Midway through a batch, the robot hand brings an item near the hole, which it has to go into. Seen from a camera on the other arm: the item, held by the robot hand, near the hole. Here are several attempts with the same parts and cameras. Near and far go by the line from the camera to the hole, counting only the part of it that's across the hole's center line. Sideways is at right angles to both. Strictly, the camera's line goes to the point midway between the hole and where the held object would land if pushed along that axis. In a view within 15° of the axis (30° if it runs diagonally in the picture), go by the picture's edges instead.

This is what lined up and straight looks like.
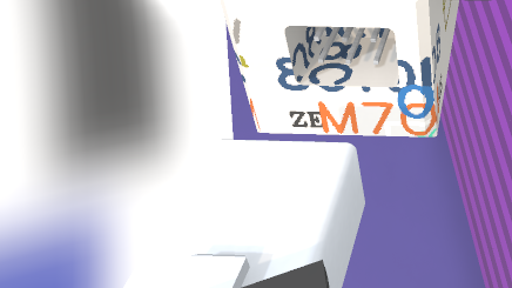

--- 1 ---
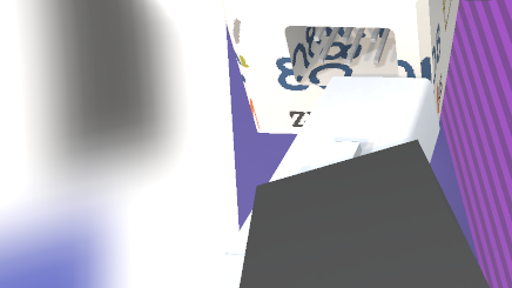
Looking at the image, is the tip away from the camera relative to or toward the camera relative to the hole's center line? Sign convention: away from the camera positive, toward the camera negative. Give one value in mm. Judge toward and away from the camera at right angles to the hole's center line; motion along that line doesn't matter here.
+5.2

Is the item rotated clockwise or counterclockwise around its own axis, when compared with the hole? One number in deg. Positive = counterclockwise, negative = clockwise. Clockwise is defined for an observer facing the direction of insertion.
+5
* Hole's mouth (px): x=343, y=57
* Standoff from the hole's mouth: 1.2 mm
